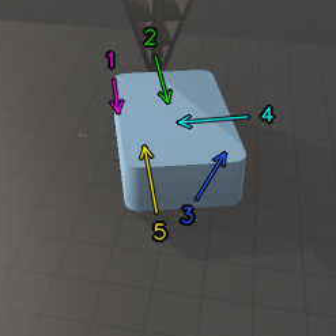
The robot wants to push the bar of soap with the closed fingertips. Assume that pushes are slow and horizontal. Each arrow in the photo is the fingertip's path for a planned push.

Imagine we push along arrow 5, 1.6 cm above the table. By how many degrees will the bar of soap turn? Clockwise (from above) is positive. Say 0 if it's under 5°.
11
